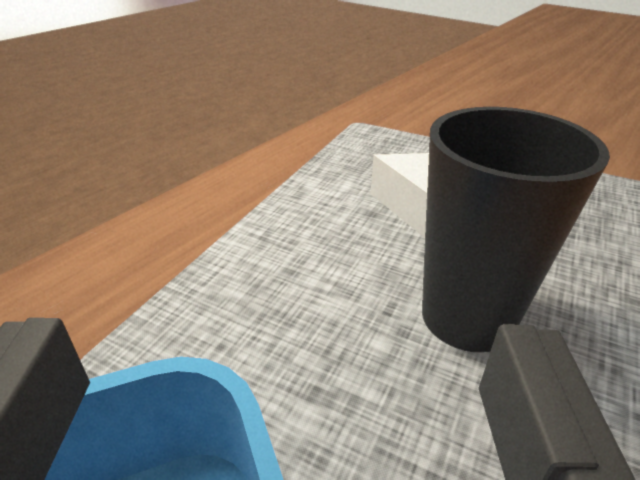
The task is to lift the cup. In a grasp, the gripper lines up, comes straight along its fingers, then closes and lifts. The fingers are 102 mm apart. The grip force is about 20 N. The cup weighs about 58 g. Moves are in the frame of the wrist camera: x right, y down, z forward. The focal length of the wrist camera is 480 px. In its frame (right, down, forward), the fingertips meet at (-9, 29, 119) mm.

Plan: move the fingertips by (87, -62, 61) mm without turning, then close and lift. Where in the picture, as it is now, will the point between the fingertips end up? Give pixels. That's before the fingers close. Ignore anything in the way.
(527, 150)

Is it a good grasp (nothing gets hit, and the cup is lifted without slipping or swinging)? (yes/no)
yes
